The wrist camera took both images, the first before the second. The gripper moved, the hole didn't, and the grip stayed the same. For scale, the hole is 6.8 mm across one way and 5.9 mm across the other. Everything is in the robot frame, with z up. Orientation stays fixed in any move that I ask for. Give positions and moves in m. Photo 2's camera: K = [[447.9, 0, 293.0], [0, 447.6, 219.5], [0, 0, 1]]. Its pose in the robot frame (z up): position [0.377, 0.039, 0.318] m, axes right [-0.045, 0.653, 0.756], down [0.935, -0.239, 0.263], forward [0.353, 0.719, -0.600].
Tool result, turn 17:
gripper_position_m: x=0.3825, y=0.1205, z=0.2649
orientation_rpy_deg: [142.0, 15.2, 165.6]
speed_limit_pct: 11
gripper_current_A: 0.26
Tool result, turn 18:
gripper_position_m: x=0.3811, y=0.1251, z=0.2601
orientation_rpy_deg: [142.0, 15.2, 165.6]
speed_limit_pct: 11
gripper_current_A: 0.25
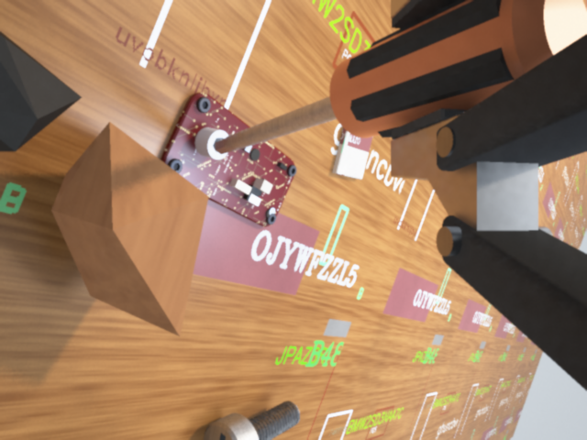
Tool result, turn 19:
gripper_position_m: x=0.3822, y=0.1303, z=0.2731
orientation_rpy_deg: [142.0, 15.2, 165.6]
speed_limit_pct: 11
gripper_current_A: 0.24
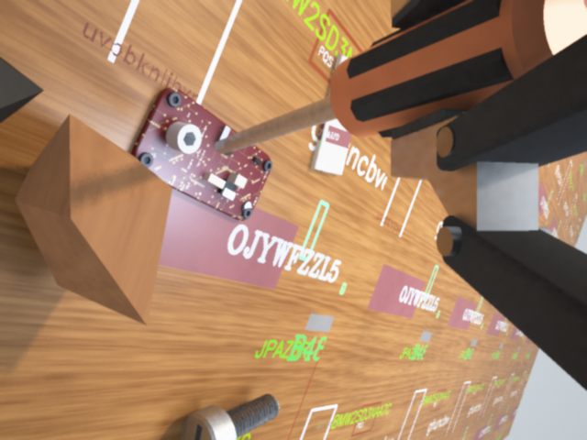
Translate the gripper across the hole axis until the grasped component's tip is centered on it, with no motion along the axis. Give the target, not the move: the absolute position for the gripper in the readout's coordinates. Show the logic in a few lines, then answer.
Now at x=0.3822, y=0.1303, z=0.2731
Move by x=-0.0001, y=-0.0002, z=0.0000
x: 0.3822 - 0.0001 = 0.3821
y: 0.1303 - 0.0002 = 0.1301
z: 0.2731 + 0.0000 = 0.2731
Final answer: x=0.3821, y=0.1301, z=0.2731

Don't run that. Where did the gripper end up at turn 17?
x=0.3825, y=0.1205, z=0.2649

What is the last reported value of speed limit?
11%

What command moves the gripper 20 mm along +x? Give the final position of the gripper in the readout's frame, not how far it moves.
x=0.4022, y=0.1303, z=0.2731
